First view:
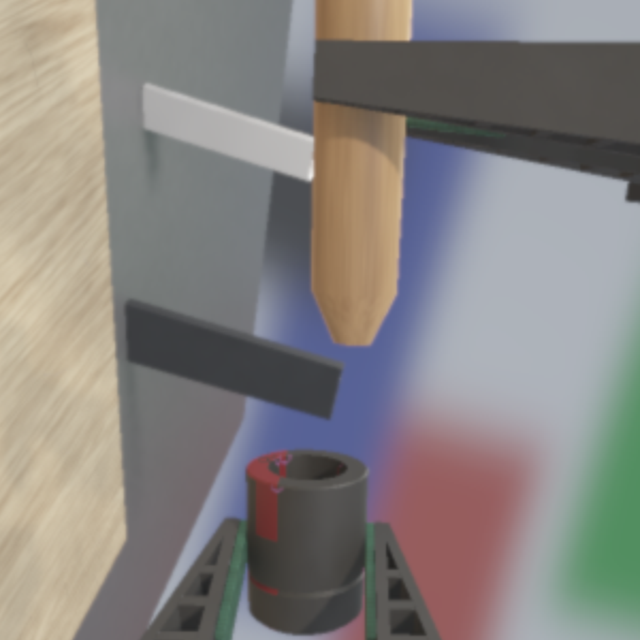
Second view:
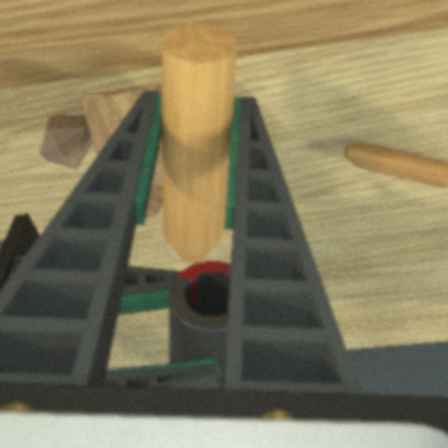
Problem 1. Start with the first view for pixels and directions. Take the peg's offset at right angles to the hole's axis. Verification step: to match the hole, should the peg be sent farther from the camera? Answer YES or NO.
YES

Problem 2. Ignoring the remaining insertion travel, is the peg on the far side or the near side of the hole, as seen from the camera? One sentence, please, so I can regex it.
It is on the near side.

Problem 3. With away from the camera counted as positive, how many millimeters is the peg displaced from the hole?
-5.6 mm

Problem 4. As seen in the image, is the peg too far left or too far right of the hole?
Too far right

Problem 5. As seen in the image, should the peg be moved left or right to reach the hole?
Left

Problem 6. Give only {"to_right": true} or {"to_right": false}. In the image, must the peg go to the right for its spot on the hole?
{"to_right": false}
